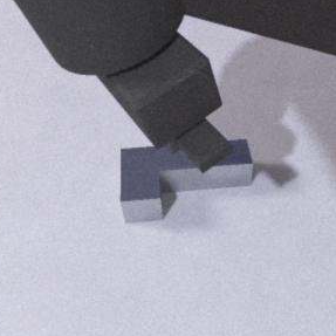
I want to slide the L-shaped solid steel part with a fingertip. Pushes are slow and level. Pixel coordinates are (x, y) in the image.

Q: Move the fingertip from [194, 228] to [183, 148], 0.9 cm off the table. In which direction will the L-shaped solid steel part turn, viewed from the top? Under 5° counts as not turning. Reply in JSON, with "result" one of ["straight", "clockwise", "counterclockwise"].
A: {"result": "counterclockwise"}
